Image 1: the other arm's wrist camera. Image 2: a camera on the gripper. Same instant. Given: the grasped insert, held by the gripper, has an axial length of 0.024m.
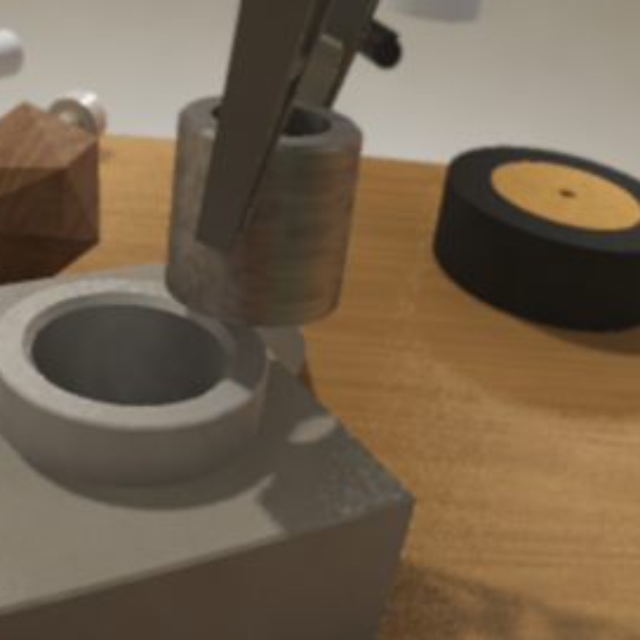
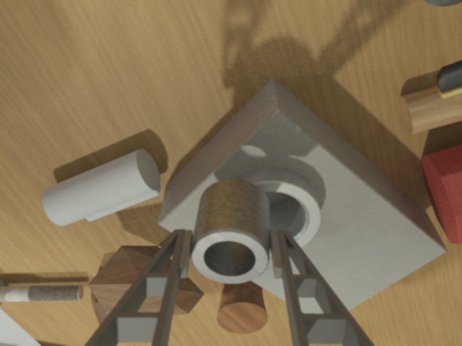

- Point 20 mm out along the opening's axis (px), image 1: (140, 204)
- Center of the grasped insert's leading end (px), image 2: (234, 206)
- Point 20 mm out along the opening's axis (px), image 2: (275, 262)
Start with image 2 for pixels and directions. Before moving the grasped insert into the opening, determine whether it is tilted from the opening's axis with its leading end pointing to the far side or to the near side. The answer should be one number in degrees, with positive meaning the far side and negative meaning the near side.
-1
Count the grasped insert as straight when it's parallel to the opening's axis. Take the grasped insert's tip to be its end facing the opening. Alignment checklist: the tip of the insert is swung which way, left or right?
right
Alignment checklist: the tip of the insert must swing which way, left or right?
left
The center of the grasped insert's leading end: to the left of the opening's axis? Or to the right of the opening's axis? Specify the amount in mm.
12.5 mm left
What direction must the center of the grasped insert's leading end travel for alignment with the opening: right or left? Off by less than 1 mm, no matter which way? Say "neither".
Right
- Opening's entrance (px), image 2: (270, 221)
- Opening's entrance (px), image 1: (129, 344)
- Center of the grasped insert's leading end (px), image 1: (252, 287)
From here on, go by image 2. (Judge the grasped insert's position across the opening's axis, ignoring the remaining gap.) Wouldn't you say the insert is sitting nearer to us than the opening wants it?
Yes
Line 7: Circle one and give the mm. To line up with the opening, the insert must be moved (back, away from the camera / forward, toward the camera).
Back, away from the camera, 12.7 mm
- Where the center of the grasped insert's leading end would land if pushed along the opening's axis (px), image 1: (247, 322)
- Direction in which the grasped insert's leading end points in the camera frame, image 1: [-0.04, 0.90, 0.43]
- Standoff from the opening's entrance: 5.5 mm
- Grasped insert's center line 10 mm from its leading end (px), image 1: (260, 218)
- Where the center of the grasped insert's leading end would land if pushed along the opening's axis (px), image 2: (234, 196)
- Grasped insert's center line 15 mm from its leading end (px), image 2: (231, 238)
